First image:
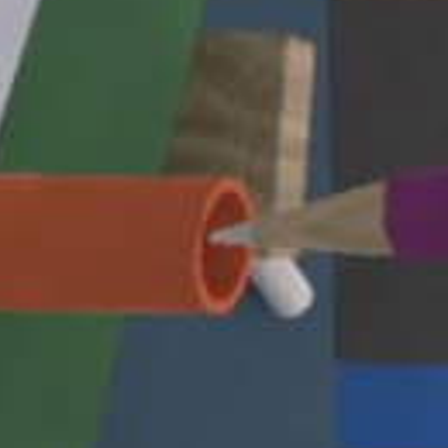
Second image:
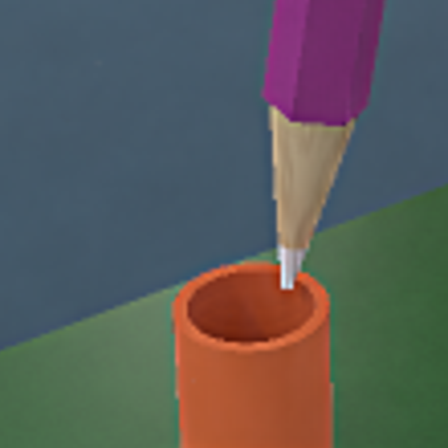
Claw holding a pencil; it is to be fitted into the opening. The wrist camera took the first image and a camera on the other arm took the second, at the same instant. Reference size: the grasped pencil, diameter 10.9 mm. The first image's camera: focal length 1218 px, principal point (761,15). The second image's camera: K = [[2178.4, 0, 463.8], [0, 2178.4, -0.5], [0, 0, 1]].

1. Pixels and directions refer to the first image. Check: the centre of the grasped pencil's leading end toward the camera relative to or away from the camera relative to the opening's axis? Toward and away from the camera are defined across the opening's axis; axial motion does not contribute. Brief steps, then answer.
The first image: leading end at (211,238), opening at (225,245)
The second image: leading end at (286,287), opening at (251,305)
Let g be the gap along the axis, d the offset away from the first image's camera, and s the offset downward in the first image
s ≈ -0.9 mm
In the first image it looks -1.6 mm out along the axis: 0.92 g + 0.39 d = -1.6
In the second image it looks 1.8 mm out along the axis: 0.83 g - 0.41 d + 0.39 s = 1.8
Solving: g = 0.3 mm, d = -4.7 mm
Answer: toward
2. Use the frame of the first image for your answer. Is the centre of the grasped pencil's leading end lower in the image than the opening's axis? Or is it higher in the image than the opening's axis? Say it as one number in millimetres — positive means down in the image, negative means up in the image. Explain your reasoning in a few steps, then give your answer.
Leading end at (211,238), opening at (225,245)
Gap along the axis ≈ 0.2 mm
Pushed straight in, it lands at (209,238)
Its miss has a component of 7.4 px up in the image
Scale that way ≈ 8.44 px/mm
Offset = 7.4 / 8.44 = 0.9 mm
Answer: -0.9
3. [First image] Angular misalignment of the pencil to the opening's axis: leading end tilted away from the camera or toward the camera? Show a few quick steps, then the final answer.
If it were straight, the pencil would be seen about 66° from end-on
It's seen about 61° from end-on
Its tail end leans 66 - 61 = 5° toward the camera, so its leading end points away from the camera
Answer: away
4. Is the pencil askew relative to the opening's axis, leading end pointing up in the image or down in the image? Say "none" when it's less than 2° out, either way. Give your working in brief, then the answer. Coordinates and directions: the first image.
Leading end at (211,238)
20 mm back along its center line: (374,219)
If it were straight, that would be at (379,240)
The difference has a component of 21.2 px up in the image
At about 8.58 px/mm, that's 21.2 / 8.58 = 2.5 mm
Its tail end leans asin(2.5 / 20) = 7° that way, so its leading end points down in the image
Answer: down
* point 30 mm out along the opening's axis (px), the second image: (240,54)
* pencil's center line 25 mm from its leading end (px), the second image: (317,84)
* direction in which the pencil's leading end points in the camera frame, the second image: [-0.16, 0.88, 0.44]
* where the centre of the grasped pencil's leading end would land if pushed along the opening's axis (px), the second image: (287,288)
